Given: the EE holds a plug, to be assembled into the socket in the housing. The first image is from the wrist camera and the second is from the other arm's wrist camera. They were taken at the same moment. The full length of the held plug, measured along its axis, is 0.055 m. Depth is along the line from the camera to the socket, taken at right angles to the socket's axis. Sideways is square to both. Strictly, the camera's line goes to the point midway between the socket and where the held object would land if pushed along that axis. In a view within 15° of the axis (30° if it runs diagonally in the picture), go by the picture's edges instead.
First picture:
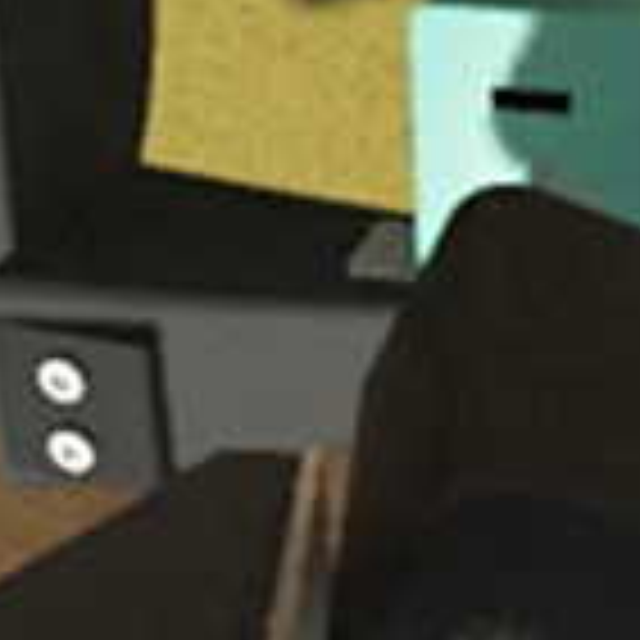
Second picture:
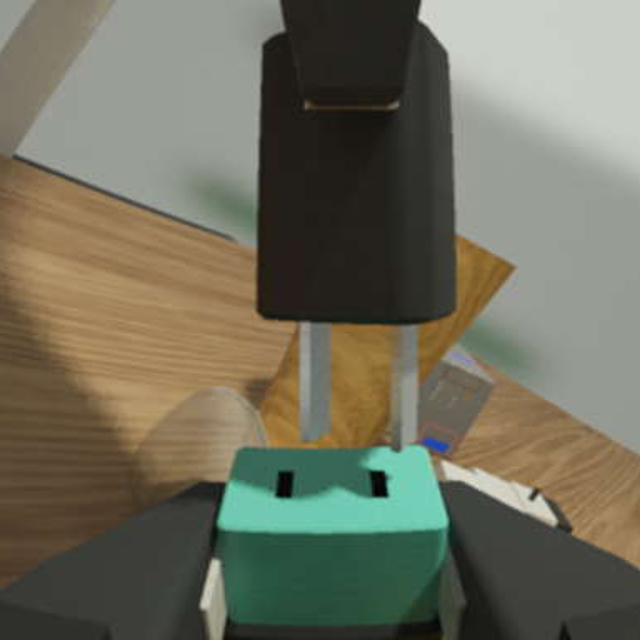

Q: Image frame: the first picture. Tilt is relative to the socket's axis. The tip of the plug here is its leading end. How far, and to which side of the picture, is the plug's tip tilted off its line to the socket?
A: 13° to the left
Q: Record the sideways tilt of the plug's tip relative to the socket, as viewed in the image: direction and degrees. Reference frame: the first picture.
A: Left, 13°
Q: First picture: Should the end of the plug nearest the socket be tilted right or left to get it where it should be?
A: right
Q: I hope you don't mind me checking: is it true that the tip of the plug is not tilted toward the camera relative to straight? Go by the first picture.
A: Yes
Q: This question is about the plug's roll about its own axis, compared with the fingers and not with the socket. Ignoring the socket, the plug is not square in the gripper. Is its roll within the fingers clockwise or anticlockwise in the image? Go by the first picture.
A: Clockwise
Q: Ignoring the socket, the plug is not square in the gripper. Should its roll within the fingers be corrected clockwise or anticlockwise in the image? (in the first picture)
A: Anticlockwise
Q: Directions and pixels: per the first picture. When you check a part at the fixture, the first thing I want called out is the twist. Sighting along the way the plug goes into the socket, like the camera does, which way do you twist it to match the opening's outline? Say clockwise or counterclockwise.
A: counterclockwise
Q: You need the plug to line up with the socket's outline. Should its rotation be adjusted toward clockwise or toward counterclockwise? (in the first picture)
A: It should be adjusted toward counterclockwise.
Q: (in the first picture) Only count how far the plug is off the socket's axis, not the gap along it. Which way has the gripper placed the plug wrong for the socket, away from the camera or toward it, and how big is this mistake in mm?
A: Away from the camera, 2.5 mm.
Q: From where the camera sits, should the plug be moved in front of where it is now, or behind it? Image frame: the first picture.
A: in front
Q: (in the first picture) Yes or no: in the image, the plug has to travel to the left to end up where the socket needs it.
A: Yes
